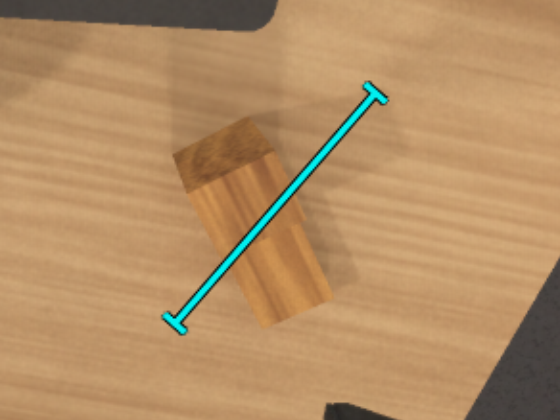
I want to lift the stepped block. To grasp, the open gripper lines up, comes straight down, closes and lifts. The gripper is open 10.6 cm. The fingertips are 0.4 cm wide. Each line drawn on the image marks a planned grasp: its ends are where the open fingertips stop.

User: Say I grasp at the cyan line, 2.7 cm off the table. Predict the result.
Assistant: It slips out as the fingers close.
